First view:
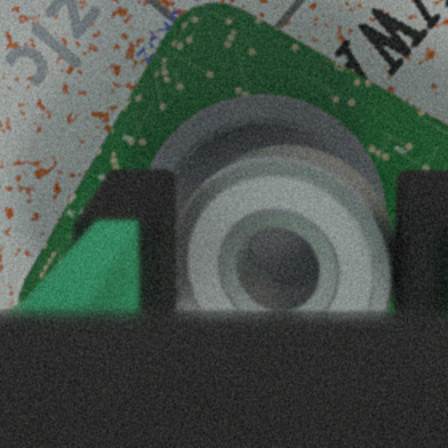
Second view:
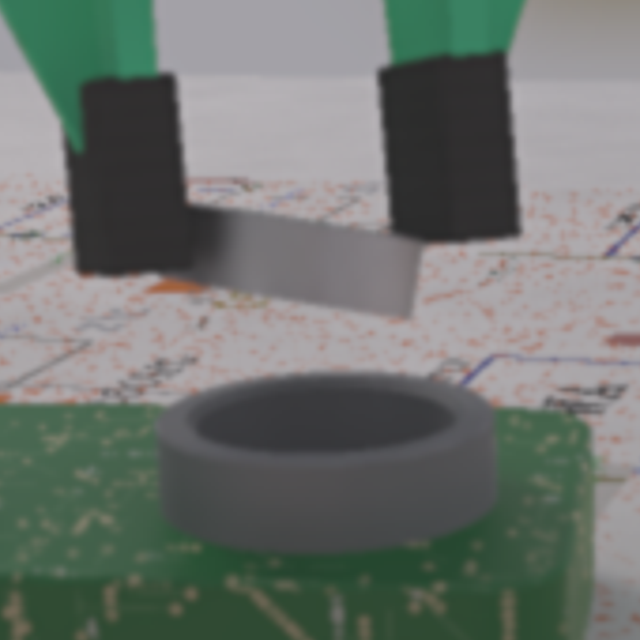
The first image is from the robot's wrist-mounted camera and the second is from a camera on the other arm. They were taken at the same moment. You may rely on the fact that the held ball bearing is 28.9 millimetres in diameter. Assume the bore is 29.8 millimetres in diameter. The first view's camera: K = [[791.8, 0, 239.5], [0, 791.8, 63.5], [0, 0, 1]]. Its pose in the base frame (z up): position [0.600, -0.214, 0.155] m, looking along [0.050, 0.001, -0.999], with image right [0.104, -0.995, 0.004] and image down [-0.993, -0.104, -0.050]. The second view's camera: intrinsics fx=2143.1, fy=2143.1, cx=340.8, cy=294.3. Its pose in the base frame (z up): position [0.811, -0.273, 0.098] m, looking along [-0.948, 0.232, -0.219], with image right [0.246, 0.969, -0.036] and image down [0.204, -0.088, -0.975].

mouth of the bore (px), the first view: (262, 219)
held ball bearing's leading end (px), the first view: (291, 248)
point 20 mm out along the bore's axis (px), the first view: (267, 241)
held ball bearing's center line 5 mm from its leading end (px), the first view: (283, 259)
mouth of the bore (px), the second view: (325, 413)
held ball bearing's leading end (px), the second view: (285, 298)
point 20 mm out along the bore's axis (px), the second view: (318, 240)
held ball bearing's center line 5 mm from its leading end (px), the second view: (292, 254)
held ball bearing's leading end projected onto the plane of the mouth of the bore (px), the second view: (290, 412)
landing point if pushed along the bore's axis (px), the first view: (285, 232)
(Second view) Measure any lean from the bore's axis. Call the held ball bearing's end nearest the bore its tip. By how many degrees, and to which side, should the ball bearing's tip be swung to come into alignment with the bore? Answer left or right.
11.8 degrees, right
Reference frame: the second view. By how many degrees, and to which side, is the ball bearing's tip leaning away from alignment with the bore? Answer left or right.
11.8 degrees, left
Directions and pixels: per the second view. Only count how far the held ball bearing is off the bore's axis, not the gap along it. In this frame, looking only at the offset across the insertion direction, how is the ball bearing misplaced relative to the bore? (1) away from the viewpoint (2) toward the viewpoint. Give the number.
1
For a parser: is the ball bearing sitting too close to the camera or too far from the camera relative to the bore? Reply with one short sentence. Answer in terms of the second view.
It is too far from the camera.
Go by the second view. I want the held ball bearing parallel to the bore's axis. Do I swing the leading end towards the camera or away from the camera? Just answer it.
away
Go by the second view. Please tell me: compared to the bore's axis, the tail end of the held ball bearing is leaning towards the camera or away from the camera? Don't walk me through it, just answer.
away
